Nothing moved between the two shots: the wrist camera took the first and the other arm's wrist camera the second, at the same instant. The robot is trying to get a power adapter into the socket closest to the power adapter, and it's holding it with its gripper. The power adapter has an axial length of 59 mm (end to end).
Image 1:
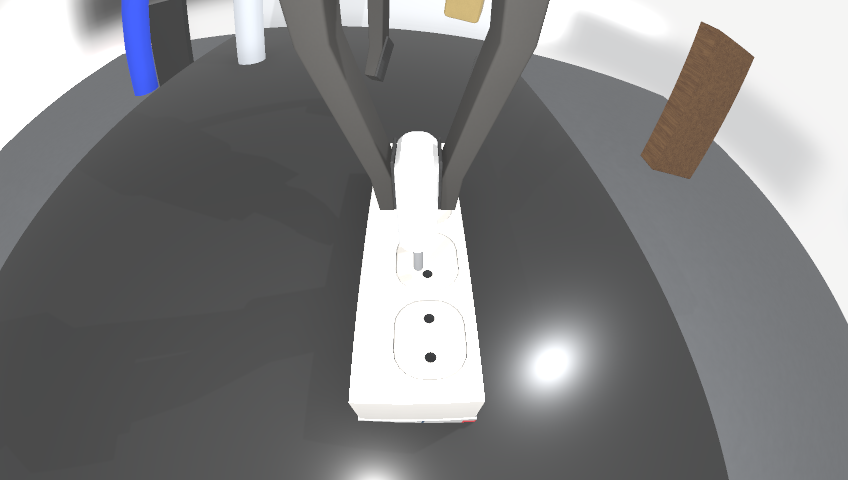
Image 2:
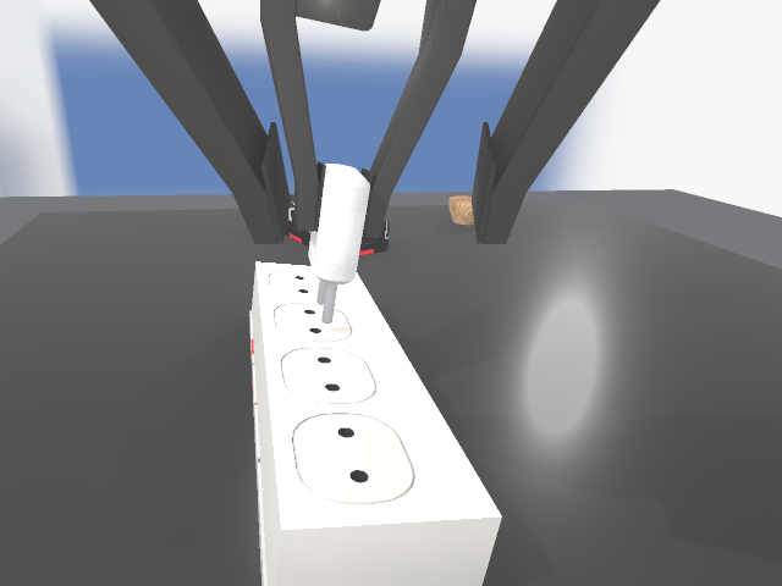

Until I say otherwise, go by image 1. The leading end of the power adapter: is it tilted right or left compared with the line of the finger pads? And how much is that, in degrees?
0°
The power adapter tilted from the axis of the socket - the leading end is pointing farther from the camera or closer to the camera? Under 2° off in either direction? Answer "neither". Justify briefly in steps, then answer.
Leading end at [418, 253]
50 mm back along its center line: [417, 169]
If it were straight, that would be at [418, 170]
The difference has a component of 1.2 px farther from the camera
At about 1.44 px/mm, that's 1.2 / 1.44 = 0.8 mm
Its back end leans asin(0.8 / 50) = 1° that way, so its leading end points closer to the camera
Answer: neither
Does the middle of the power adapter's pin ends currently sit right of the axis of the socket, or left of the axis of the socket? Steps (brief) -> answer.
Leading end at [418, 253], socket at [426, 259]
Gap along the axis ≈ 4.4 mm
Pushed straight in, it lands at [418, 258]
Its miss has a component of 8.4 px left
Scale that way ≈ 1.97 px/mm
Offset = 8.4 / 1.97 = 4.3 mm
Answer: left
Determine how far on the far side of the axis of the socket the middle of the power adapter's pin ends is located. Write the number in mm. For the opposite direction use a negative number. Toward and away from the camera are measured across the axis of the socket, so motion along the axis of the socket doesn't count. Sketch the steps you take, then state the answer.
Image 1: leading end at [418, 253], socket at [426, 259]
Image 2: leading end at [323, 312], socket at [312, 321]
Let g be the gap along the axis, d the offset away from image 1's camera, and s the offset to the right in image 1
s ≈ -4.3 mm
In image 1 it looks 2.8 mm out along the axis: 0.64 g + 0.77 d + 0.01 s = 2.8
In image 2 it looks 4.2 mm out along the axis: 0.92 g - 0.39 d - 0.06 s = 4.2
Solving: g = 4.3 mm, d = 0.1 mm
Answer: 0.1
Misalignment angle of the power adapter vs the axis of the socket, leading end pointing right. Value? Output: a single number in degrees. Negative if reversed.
0
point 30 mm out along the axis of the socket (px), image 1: [427, 215]
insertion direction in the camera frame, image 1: [-0.01, 0.68, 0.73]
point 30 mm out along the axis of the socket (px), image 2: [321, 252]
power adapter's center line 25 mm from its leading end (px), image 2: [332, 255]
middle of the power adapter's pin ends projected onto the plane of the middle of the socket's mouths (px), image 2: [322, 321]
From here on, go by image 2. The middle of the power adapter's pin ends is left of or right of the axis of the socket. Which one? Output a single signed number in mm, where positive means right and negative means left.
4.2
